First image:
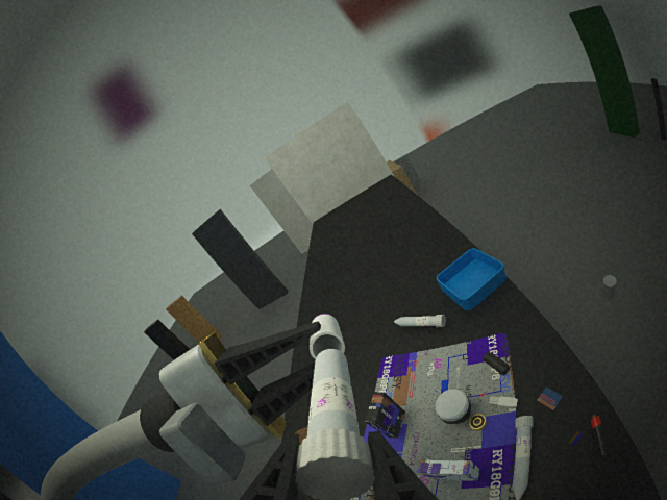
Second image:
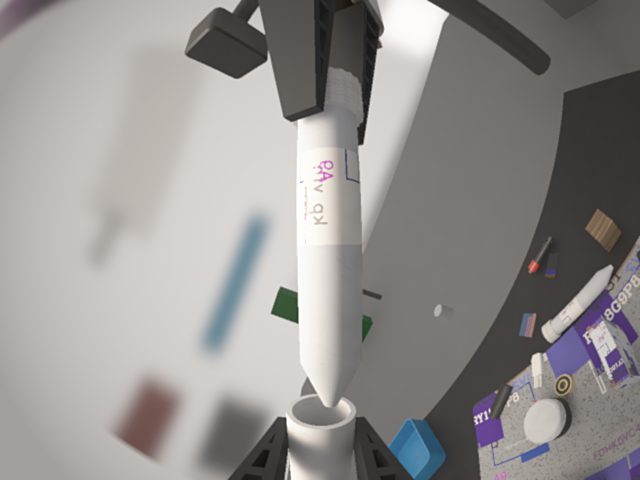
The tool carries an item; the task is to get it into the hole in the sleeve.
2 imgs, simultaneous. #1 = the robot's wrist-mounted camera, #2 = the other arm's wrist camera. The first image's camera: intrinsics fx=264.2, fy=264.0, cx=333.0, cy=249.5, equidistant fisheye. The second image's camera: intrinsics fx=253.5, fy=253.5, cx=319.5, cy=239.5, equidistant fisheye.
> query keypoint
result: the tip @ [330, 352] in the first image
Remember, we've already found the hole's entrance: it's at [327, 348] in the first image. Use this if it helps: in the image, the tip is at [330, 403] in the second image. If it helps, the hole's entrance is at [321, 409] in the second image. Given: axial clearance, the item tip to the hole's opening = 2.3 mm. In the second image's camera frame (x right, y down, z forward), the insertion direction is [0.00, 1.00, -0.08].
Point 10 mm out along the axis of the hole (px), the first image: [327, 353]
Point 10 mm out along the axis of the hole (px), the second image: [321, 386]
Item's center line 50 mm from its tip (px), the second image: [330, 265]
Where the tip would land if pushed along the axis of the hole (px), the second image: [330, 408]
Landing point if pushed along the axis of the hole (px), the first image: [330, 351]
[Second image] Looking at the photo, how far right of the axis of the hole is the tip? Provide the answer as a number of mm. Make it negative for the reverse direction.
3.4
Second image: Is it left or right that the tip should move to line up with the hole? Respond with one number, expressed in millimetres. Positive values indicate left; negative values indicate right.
3.4
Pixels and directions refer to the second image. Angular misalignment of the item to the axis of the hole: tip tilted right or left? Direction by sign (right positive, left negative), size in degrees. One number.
1
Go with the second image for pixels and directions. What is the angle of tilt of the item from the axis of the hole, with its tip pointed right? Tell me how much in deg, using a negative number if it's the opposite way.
1
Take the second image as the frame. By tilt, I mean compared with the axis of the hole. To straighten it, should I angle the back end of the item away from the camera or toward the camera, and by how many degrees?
Away from the camera, 2 degrees
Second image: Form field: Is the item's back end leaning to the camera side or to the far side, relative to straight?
The back end leans 2° to the camera side.
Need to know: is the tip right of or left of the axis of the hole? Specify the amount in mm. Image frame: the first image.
Right, 2.2 mm
